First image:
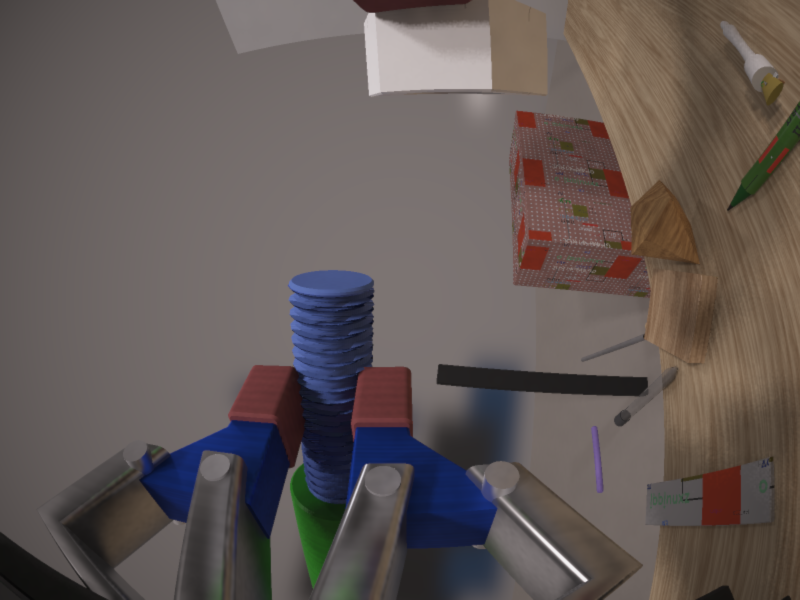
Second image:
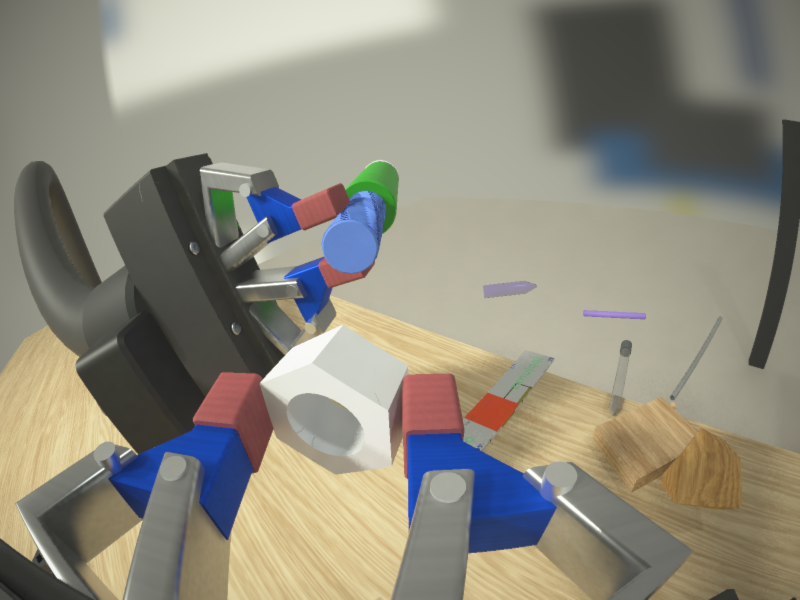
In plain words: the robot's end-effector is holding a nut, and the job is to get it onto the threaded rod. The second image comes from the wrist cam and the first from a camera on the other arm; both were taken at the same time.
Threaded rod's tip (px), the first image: (331, 278)
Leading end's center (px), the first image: (454, 92)
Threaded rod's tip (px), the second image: (349, 247)
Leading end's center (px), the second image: (350, 384)
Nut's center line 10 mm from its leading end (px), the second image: (332, 414)
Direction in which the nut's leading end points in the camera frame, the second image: [0.27, -0.42, 0.87]
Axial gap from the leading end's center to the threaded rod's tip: 32.7 mm
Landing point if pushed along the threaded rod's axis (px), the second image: (364, 312)
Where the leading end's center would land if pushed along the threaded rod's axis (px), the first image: (443, 289)
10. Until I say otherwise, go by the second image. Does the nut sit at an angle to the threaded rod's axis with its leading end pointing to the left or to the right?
Right
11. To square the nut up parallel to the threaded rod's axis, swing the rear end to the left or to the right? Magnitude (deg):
14 degrees right
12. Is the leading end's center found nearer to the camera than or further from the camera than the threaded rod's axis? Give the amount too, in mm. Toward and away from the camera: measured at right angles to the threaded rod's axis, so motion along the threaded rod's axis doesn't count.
17.8 mm further
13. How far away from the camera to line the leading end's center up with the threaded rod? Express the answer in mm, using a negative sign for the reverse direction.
-17.8
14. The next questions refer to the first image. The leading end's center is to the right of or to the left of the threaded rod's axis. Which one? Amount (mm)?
19.4 mm right
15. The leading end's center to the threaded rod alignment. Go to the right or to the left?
Left
